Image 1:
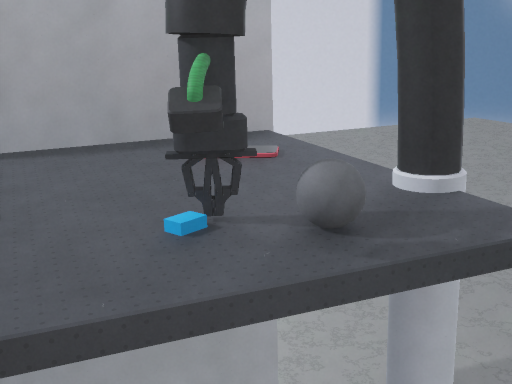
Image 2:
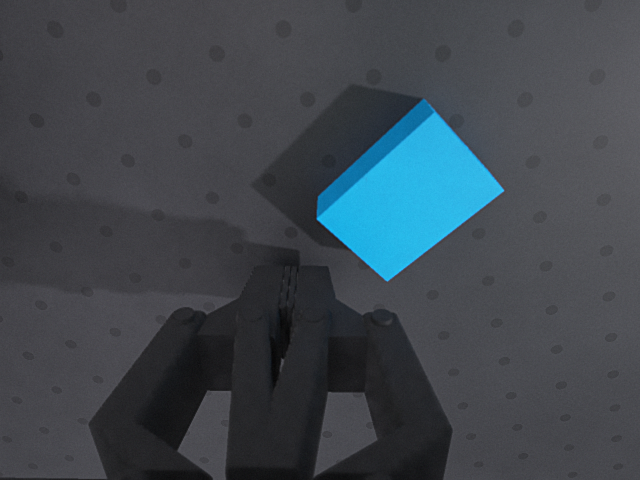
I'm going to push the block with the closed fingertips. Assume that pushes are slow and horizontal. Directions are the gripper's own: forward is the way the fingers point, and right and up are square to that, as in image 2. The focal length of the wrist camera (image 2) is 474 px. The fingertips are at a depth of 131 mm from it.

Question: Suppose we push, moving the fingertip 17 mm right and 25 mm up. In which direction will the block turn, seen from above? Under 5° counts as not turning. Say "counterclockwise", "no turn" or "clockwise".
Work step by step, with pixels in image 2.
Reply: The push goes from (292, 291) to (358, 211).
In image 2, it goes mostly up.
The center of mass is at (404, 193).
The push's line passes left of the center of mass.
Pushing up, left of the center of mass, turns it clockwise.
Answer: clockwise
